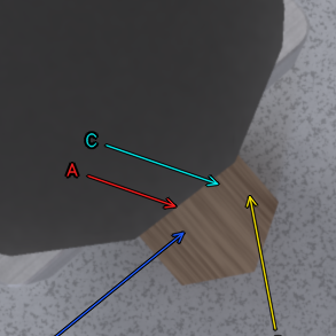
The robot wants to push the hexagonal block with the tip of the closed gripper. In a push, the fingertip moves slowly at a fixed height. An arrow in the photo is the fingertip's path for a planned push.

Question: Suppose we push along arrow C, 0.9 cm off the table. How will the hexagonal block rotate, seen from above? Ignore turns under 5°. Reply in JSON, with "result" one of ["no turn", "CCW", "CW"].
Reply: {"result": "CW"}
